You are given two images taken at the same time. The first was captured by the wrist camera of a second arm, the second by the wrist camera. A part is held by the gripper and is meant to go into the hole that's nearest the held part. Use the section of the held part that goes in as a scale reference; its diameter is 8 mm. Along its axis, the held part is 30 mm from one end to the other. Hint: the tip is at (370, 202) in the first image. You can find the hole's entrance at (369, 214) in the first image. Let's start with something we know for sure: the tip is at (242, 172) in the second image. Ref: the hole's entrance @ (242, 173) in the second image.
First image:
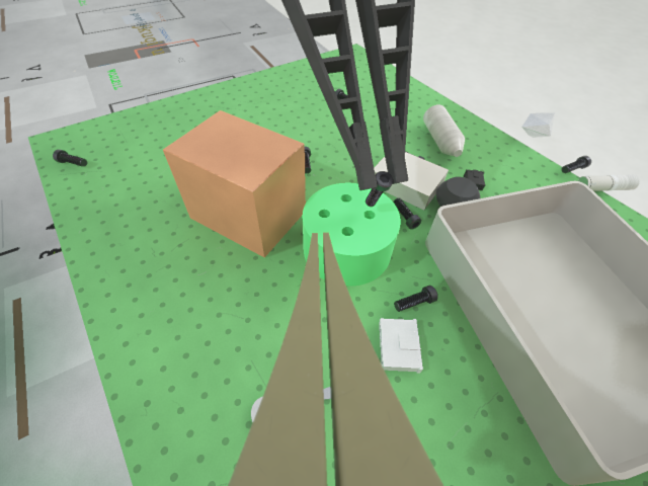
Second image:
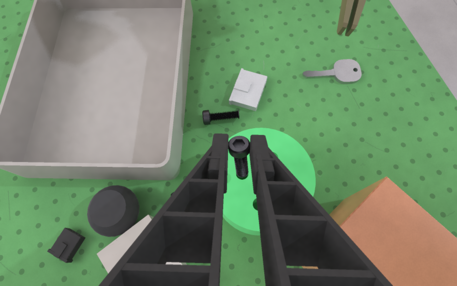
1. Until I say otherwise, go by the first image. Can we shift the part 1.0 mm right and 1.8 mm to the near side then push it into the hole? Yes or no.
No. Swing the part's tail end 12 degrees left and 13 degrees to the far side, pivoting on its tip. Then make that move, and push it straight in.
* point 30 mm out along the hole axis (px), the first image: (375, 183)
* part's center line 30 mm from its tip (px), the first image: (384, 178)
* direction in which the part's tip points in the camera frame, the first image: [-0.17, 0.39, 0.90]
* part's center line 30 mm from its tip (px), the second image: (238, 143)
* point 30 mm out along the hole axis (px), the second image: (242, 159)
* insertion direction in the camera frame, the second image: [0.03, 0.35, 0.94]
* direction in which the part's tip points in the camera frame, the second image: [0.10, 0.60, 0.79]
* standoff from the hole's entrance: 10.5 mm
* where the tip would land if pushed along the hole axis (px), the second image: (242, 176)
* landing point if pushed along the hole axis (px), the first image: (368, 212)

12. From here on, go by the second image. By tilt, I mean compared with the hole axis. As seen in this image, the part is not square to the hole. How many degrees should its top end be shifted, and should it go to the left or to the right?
4 degrees, to the right
